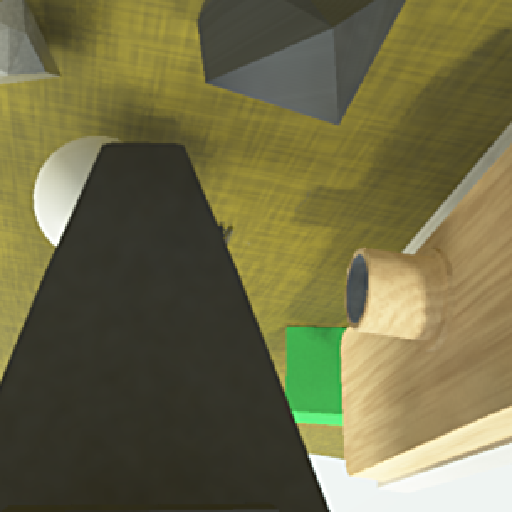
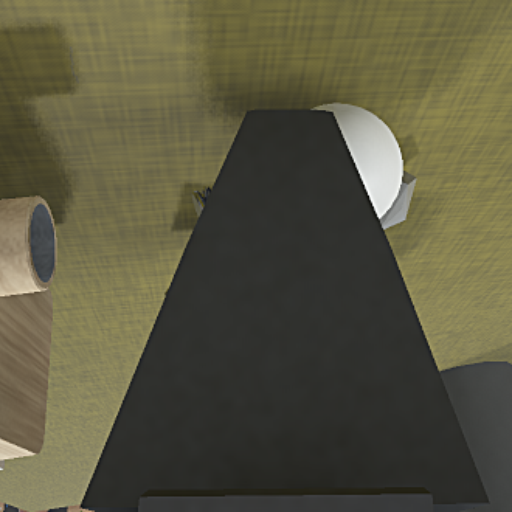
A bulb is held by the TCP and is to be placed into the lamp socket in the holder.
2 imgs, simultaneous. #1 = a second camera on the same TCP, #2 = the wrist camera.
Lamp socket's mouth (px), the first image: (356, 288)
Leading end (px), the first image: (222, 254)
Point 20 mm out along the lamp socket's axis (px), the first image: (265, 275)
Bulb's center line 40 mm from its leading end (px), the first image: (62, 182)
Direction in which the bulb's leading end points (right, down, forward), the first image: [0.90, 0.39, -0.19]
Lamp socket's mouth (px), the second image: (43, 242)
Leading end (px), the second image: (203, 223)
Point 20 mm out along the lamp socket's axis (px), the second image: (149, 229)
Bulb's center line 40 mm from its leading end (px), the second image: (373, 153)
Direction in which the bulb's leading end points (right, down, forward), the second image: [-0.89, 0.35, -0.29]
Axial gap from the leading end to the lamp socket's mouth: 30.1 mm
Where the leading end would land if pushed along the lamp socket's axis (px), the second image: (49, 241)
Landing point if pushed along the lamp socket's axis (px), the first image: (361, 273)
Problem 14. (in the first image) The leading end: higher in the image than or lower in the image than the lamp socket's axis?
Higher
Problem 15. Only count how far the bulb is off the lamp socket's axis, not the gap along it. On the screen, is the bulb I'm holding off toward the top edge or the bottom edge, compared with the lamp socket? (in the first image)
top
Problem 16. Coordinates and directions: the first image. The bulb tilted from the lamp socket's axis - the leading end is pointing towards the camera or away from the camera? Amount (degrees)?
Towards, 7 degrees
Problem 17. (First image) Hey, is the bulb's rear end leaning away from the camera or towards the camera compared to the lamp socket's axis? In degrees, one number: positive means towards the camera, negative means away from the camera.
-7
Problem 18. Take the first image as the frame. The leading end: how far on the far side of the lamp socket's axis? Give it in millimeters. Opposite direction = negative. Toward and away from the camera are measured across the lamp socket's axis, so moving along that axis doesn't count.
-2.5
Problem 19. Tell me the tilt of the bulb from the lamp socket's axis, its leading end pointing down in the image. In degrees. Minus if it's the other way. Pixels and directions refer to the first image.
17
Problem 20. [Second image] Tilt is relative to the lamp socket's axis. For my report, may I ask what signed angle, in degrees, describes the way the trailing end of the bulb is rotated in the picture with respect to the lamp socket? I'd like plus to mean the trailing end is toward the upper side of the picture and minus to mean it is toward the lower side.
+16°
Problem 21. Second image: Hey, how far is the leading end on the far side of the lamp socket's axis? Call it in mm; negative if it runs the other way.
4.1
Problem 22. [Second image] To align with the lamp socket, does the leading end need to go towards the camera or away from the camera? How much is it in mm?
Towards, 4.1 mm
